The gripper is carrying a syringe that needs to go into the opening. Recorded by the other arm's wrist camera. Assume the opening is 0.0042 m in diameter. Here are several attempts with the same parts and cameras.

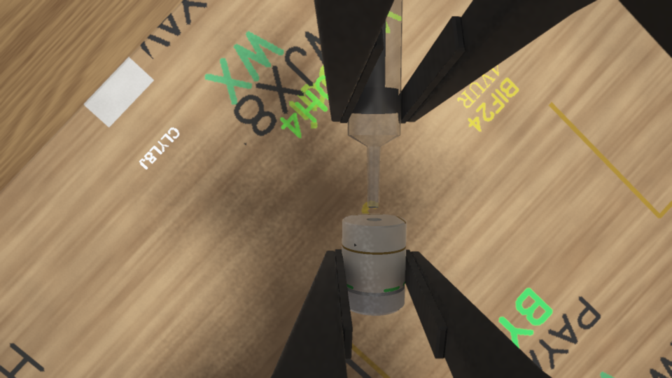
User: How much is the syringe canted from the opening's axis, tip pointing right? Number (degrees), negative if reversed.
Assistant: 0
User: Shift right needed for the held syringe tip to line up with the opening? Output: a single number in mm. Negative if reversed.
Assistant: 0.3
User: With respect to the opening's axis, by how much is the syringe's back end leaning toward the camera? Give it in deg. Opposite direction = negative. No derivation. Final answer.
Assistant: -2
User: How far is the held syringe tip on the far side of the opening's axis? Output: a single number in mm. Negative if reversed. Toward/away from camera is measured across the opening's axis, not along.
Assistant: 1.2

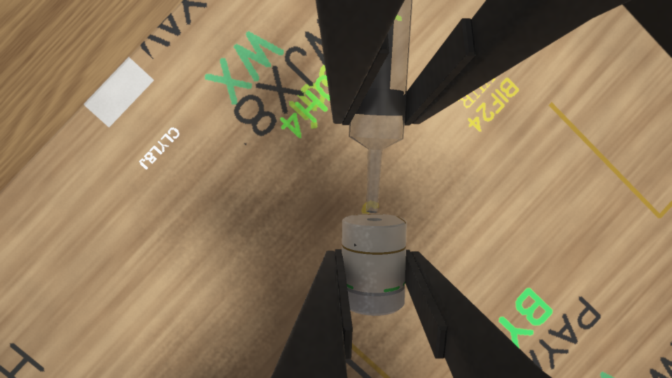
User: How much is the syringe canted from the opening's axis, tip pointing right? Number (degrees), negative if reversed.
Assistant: -2
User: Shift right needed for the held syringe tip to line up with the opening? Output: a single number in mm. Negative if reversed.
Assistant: 0.7
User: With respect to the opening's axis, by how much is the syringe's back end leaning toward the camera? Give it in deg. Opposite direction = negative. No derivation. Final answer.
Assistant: -1
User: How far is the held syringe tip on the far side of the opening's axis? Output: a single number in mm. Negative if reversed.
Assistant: -2.6

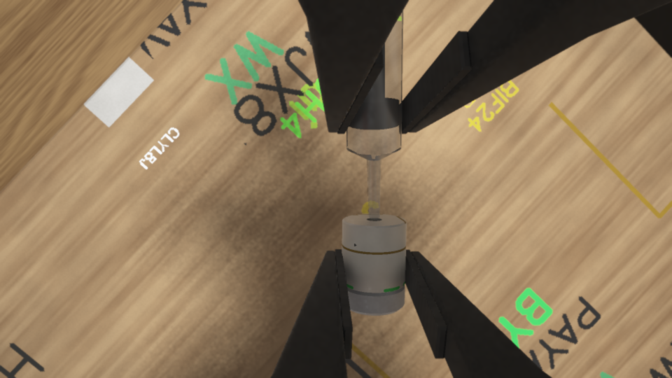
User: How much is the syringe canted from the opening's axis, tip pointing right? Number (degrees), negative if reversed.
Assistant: 1
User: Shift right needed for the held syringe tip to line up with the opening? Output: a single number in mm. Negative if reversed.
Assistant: 0.0
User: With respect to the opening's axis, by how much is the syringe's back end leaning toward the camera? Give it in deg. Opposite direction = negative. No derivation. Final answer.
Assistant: 11
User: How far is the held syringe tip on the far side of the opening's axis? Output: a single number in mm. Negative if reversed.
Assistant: 1.0

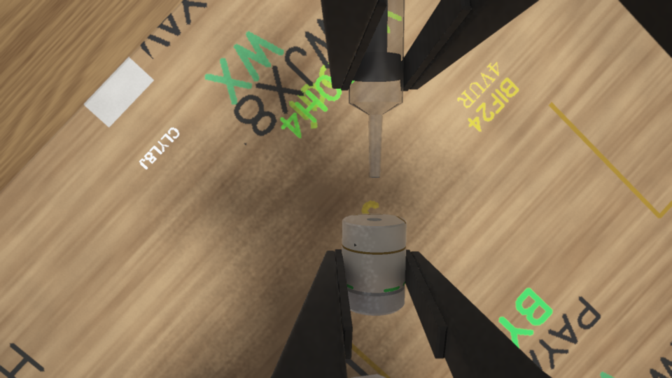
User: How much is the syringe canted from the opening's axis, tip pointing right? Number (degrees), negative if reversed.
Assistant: 0
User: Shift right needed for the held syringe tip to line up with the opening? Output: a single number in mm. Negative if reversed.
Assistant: 0.0
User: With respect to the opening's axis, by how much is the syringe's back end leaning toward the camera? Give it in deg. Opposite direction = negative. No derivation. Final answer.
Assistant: 0
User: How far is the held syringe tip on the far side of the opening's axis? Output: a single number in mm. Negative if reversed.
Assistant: -0.1
